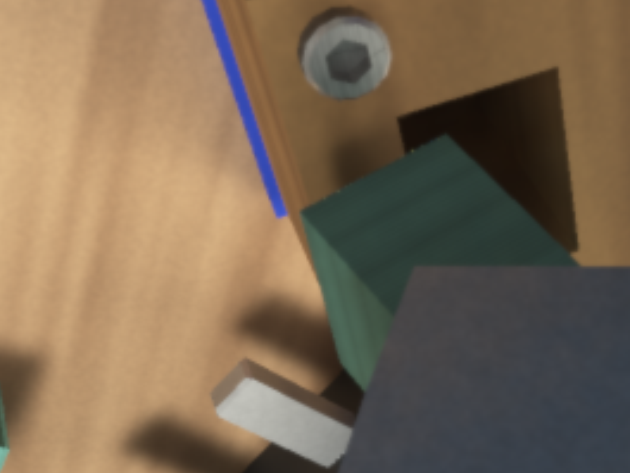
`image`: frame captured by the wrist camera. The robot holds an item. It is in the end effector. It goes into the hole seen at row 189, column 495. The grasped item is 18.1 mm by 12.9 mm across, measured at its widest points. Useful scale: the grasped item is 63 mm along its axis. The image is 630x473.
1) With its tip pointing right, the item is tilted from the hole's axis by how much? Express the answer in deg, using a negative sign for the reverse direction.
-11

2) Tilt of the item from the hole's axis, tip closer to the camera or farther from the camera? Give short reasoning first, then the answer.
If it were straight, the item would be seen about 38° from end-on
It's seen about 52° from end-on
Its back end leans 52 - 38 = 14° farther from the camera, so its tip points closer to the camera
=> Closer

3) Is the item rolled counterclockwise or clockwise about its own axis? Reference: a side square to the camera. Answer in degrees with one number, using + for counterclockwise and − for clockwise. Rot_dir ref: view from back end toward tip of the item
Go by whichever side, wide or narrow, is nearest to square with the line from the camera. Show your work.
Across its tip, its midline runs from x=324, y=281 to x=443, y=216
Square to the camera, that would run from x=333, y=296 to x=436, y=201
So it's rolled about 21° clockwise
=> -21

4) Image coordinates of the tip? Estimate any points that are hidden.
x=385, y=248

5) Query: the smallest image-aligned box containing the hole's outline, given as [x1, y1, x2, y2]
[396, 66, 579, 299]

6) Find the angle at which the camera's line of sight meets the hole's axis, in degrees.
39°

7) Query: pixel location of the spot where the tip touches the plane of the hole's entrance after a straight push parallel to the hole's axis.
x=374, y=228
